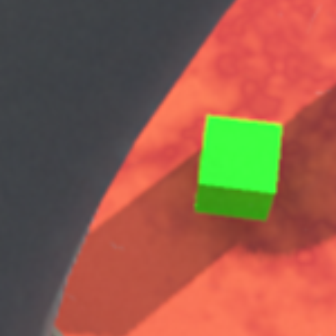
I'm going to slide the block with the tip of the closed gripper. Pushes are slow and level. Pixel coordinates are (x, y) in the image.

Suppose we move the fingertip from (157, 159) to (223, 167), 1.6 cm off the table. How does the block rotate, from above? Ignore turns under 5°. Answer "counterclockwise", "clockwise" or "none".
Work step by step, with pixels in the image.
In the image, it goes mostly right.
The center of mass is at (237, 168).
The push's line passes through the center of mass.
Pushing right, through the center of mass, slides it with almost no turn.
Answer: none
